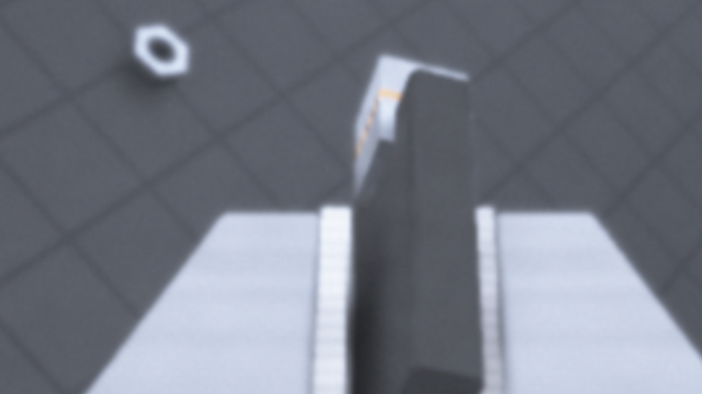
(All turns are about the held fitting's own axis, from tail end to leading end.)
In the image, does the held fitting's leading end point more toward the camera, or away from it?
Away
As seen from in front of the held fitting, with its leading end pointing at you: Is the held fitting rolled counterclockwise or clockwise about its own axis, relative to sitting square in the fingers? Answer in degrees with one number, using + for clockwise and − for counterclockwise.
-17
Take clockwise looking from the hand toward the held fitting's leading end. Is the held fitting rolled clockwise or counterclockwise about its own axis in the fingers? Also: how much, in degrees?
Clockwise, 17°
